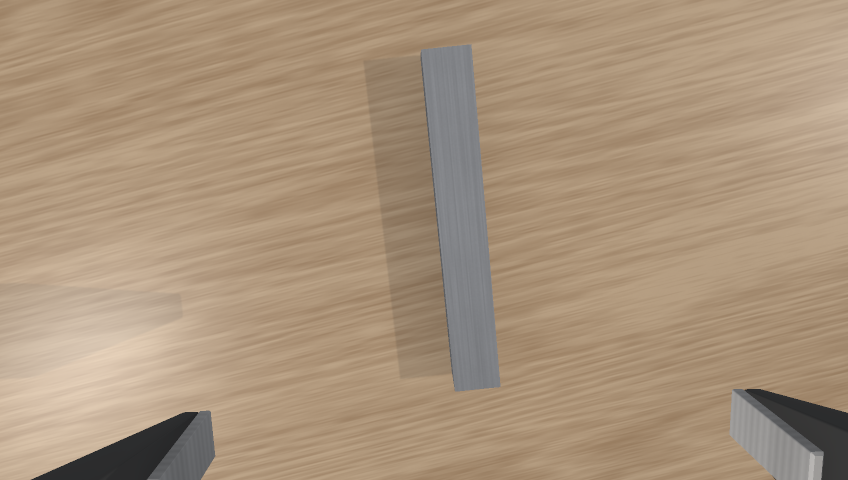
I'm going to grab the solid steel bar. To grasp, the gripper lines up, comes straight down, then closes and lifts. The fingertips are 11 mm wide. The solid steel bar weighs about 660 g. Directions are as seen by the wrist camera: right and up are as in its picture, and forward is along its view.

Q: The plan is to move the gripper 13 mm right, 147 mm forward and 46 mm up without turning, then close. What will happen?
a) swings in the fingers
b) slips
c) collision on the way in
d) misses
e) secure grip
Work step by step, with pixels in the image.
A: Open fingertips: (354, 227) and (593, 218)
Their height above the table: 18 mm
Way in: clear.
The fingers overlap it by 8 mm from their tips.
Width at the pads: 21 mm
Once gripped, the pads press on it head-on.
Weight: about 660 g
Center of mass: (460, 222), 0 mm horizontally from the middle of where it's gripped
The pads can hold that.
Answer: e
